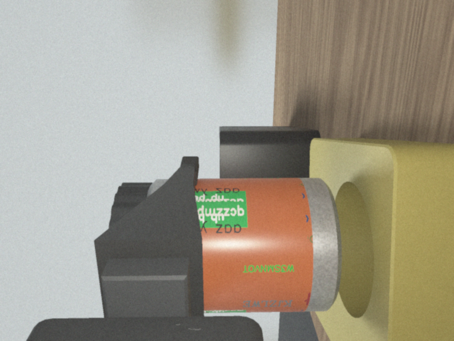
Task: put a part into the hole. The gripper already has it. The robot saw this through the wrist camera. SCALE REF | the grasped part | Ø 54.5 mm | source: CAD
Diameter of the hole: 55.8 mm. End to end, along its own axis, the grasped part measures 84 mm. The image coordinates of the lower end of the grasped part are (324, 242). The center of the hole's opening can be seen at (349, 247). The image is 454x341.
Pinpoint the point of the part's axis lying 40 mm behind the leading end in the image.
(228, 243)
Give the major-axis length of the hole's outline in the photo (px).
137 px
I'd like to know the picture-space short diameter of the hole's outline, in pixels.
42 px
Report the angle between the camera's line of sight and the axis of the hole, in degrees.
73°
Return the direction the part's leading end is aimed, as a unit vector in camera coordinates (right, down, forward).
[1.00, -0.01, 0.02]
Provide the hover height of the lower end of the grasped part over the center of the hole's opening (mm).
11 mm
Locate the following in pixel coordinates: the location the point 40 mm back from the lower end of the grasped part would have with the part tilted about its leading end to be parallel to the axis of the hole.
(228, 243)
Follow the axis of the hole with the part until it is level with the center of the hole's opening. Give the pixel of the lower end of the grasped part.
(349, 242)
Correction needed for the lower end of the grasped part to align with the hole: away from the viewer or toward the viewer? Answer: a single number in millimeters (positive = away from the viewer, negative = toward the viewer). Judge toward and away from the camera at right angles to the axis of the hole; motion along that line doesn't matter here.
0
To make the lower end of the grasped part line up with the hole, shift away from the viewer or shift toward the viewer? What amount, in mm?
0 mm
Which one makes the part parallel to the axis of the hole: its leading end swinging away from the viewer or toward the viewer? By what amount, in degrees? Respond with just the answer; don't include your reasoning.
0°
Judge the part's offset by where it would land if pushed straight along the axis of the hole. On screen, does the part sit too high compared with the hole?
Yes
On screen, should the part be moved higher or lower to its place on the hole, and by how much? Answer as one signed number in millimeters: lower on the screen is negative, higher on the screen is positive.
-2 mm
